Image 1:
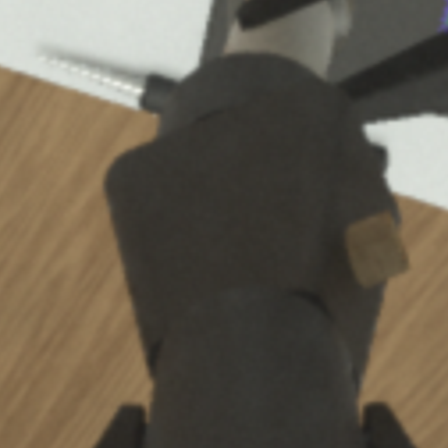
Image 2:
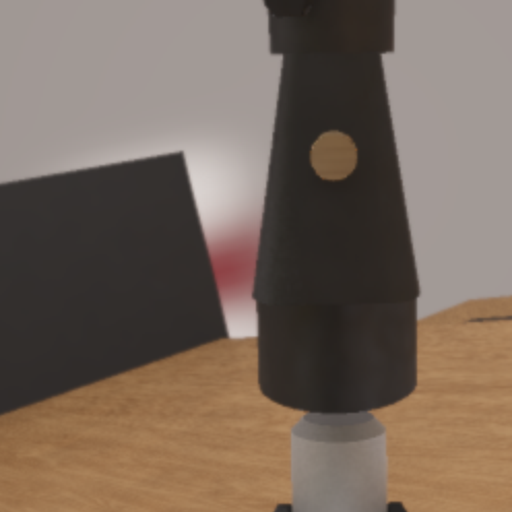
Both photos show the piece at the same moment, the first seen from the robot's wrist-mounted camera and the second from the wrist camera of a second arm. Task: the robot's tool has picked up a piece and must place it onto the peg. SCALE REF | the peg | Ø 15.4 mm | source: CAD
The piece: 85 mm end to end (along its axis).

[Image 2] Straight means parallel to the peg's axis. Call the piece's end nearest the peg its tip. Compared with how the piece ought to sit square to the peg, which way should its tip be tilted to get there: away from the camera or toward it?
Toward it

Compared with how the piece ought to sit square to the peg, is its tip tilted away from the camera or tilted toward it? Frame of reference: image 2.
Away from the camera
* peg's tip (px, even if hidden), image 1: (257, 121)
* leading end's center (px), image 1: (252, 140)
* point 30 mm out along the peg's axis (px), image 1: (223, 242)
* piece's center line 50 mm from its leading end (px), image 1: (253, 358)
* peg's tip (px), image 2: (338, 416)
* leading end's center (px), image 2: (337, 382)
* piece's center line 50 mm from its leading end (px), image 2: (332, 72)
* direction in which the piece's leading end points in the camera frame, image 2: [0.02, 0.99, 0.12]
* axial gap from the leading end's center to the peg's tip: 5 mm
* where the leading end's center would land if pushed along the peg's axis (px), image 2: (338, 416)
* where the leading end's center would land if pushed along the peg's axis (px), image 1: (257, 121)
